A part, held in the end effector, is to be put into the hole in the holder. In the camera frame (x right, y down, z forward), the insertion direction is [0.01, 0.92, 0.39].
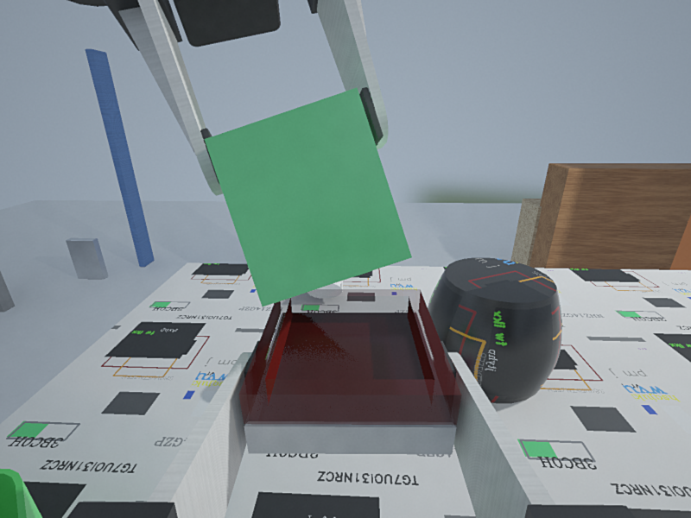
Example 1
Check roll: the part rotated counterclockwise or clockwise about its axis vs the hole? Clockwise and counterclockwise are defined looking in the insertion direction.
Counterclockwise
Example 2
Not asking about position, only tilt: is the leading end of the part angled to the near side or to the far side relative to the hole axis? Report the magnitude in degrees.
21° to the near side
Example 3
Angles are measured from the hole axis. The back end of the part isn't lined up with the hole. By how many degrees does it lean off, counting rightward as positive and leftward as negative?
-18°
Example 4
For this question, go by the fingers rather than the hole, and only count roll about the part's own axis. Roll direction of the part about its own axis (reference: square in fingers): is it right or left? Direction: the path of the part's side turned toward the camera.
Left
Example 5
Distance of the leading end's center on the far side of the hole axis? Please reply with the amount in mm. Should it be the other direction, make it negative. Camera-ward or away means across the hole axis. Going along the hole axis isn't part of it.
12.4
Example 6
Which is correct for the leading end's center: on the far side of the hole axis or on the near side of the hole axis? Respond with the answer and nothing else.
Far side
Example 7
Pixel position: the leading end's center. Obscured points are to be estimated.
(338, 275)
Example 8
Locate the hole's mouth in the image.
(349, 330)
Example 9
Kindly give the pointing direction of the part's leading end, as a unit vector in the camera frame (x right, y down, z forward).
[0.31, 0.95, 0.04]
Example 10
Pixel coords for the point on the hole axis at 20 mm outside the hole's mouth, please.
(349, 279)
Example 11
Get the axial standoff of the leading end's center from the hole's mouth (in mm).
15.3
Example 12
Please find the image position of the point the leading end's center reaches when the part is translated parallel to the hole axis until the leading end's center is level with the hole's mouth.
(339, 311)
